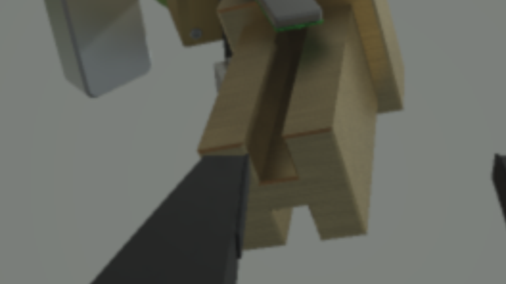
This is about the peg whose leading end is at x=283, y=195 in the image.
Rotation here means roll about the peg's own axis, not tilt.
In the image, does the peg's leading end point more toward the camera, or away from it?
toward
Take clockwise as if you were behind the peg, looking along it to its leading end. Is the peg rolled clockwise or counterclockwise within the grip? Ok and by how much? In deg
clockwise, 15°
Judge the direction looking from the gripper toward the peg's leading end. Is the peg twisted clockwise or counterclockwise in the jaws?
clockwise
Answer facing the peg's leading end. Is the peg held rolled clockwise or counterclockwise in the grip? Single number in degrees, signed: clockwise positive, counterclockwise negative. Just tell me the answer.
-15
